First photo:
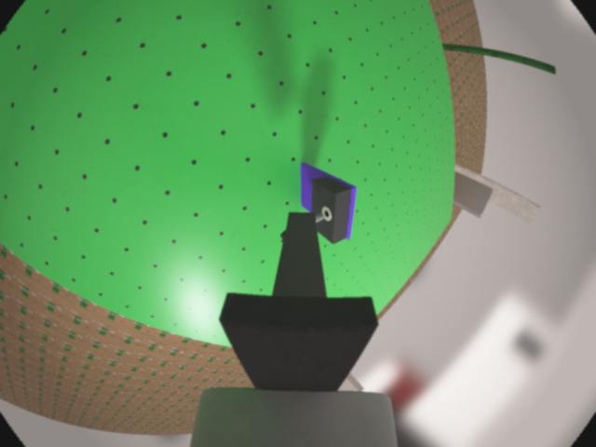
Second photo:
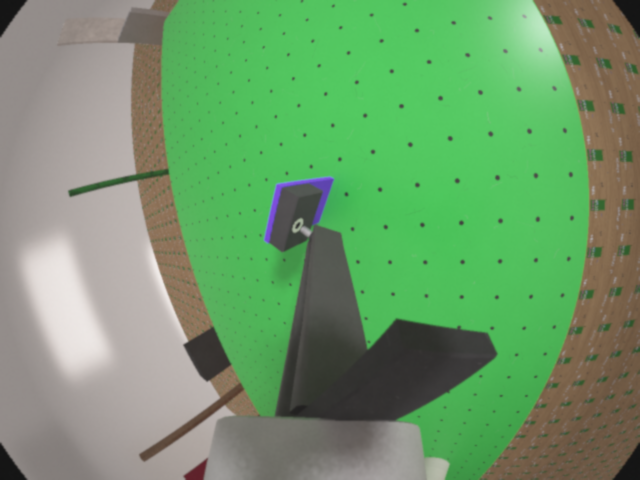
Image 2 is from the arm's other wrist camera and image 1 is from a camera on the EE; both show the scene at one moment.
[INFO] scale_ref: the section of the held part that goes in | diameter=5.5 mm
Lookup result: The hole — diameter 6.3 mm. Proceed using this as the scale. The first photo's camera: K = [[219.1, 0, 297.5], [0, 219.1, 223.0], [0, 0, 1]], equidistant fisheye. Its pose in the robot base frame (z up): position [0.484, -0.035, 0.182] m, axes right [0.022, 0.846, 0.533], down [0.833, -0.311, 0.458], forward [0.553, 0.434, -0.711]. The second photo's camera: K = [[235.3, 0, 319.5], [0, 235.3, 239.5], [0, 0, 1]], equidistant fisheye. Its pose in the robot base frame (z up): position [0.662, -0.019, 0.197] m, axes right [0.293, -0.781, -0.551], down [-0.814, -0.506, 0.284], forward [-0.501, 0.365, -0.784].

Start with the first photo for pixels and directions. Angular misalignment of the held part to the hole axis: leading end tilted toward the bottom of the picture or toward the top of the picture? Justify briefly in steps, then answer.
Leading end at [322, 215]
30 mm back along its center line: [293, 231]
If it were straight, that would be at [290, 227]
The difference has a component of 4.7 px toward the bottom of the picture
At about 1.35 px/mm, that's 4.7 / 1.35 = 3.5 mm
Its back end leans asin(3.5 / 30) = 7° that way, so its leading end points toward the top of the picture
=> up

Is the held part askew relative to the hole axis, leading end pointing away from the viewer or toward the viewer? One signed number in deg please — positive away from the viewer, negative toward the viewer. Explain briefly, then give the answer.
If it were straight, the held part would be seen about 58° from end-on
It's seen about 54° from end-on
Its back end leans 58 - 54 = 4° toward the viewer, so its leading end points away from the viewer
=> 4
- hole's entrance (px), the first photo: [326, 213]
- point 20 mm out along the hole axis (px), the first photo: [306, 221]
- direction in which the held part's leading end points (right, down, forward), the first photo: [0.77, -0.41, 0.50]
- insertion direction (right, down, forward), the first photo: [0.85, -0.31, 0.43]
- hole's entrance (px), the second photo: [297, 225]
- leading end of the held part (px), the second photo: [302, 228]
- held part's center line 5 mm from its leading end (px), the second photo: [307, 232]
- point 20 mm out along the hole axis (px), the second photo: [318, 238]
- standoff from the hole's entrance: 4.8 mm
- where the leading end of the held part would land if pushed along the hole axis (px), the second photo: [297, 225]
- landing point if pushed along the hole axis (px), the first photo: [326, 213]

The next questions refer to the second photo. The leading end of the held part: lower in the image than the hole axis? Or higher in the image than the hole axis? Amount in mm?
lower, 0.2 mm
